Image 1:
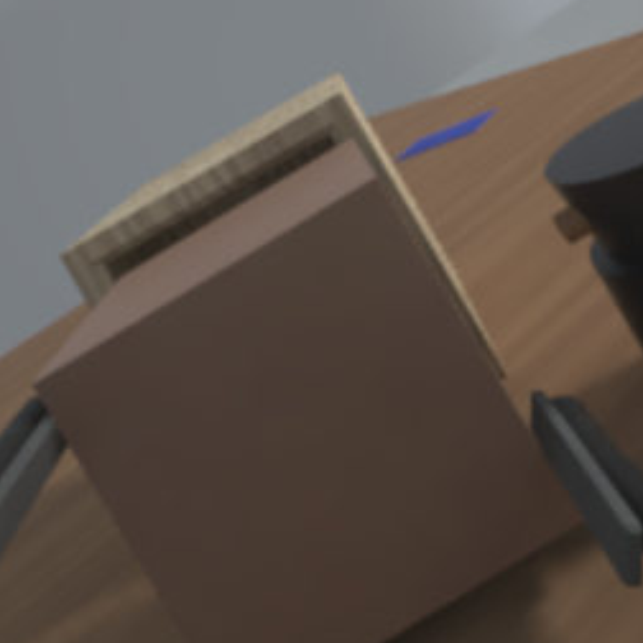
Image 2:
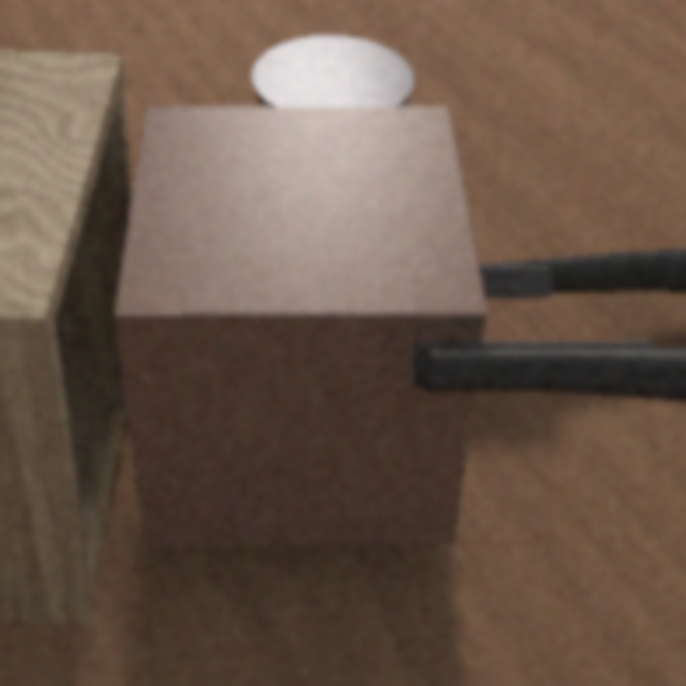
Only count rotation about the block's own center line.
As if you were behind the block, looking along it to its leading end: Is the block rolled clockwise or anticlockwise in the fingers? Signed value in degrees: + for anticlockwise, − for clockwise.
31

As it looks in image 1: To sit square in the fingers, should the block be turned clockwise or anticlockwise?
clockwise

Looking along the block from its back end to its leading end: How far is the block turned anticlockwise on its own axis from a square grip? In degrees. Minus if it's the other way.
31
